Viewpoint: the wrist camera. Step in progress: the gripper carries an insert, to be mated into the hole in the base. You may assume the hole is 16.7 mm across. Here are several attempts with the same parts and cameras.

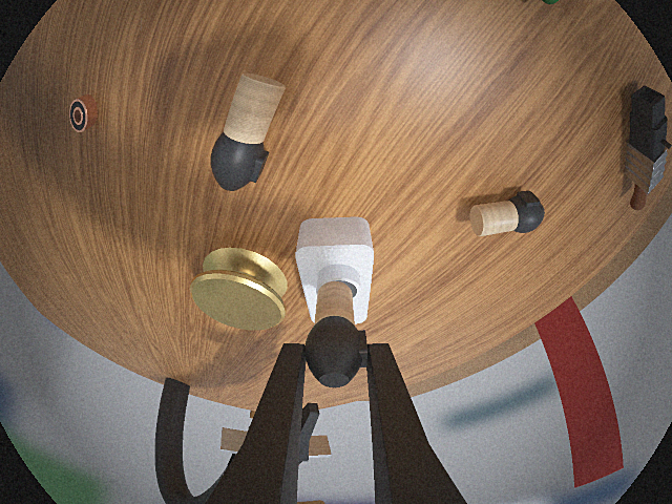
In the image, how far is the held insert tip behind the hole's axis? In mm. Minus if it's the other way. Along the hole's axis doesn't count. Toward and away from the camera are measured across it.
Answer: -1.2

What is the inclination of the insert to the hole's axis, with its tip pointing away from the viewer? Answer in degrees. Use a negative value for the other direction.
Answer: 17

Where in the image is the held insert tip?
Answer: (334, 294)

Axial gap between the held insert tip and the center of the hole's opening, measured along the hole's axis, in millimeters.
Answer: 2.2 mm

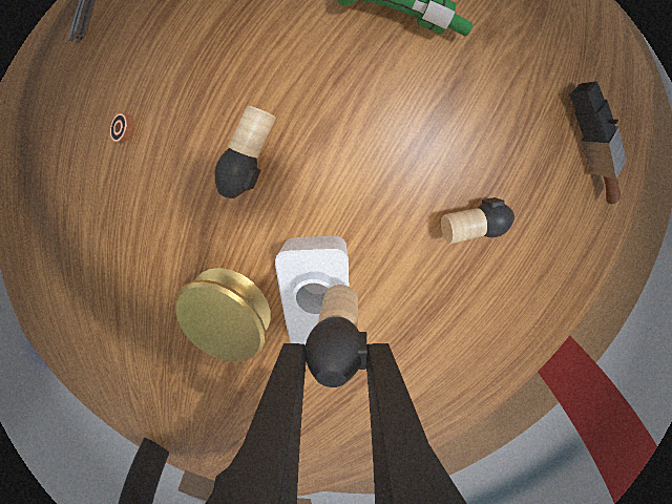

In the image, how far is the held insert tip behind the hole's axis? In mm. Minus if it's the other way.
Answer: -1.8

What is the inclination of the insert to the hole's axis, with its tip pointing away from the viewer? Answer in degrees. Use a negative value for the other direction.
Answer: -3

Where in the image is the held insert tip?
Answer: (340, 298)

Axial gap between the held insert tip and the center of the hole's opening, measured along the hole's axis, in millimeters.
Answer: 0.9 mm

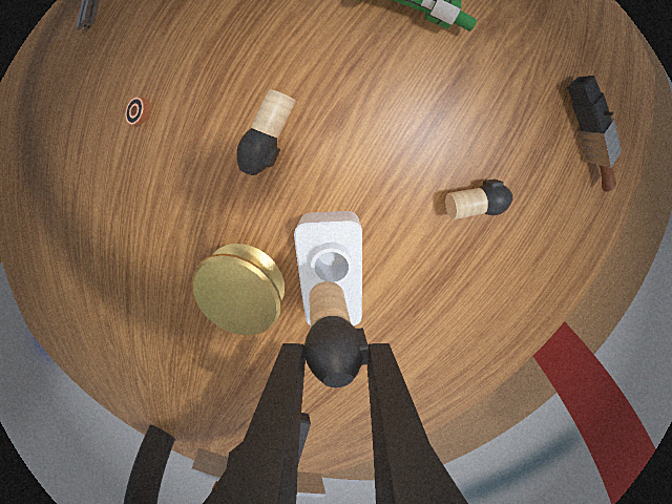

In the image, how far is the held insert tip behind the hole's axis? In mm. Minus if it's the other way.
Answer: 5.2

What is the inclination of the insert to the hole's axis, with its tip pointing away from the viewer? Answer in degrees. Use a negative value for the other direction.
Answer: -3

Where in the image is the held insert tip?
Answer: (326, 294)

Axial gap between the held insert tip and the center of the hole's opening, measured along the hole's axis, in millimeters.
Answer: 15.5 mm

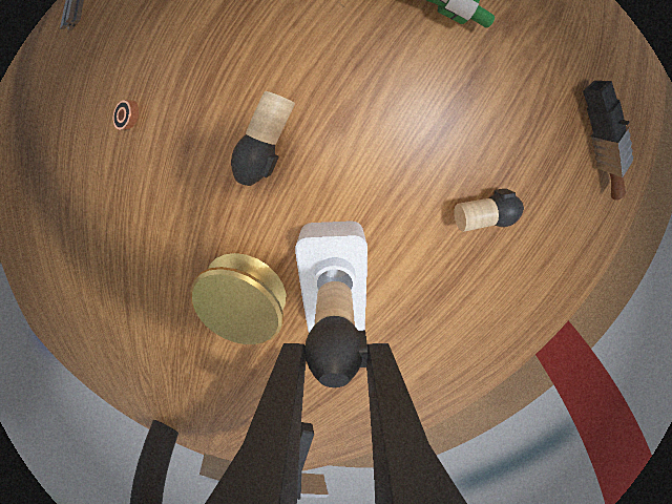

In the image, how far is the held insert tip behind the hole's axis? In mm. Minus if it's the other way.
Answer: 0.0

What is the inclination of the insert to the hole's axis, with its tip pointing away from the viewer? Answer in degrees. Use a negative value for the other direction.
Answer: 0

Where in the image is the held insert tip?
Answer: (334, 294)

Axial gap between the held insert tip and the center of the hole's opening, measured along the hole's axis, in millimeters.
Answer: 7.6 mm

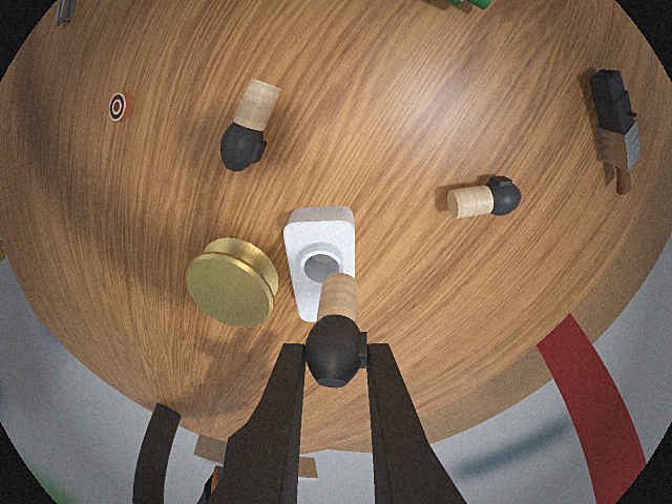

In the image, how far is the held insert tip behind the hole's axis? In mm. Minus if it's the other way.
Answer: -1.0

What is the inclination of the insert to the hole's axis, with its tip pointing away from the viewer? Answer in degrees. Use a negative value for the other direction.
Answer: -6

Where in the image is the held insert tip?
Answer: (340, 285)

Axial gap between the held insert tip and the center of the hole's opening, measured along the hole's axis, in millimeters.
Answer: 11.8 mm

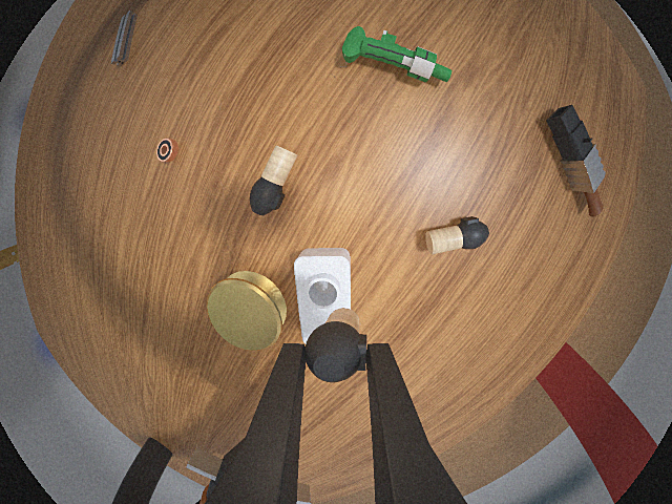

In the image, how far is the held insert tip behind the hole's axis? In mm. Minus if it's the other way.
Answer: -2.5

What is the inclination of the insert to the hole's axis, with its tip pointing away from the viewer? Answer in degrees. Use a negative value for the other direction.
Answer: 14

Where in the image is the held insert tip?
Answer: (344, 323)

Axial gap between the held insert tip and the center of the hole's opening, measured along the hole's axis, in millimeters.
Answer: 31.2 mm
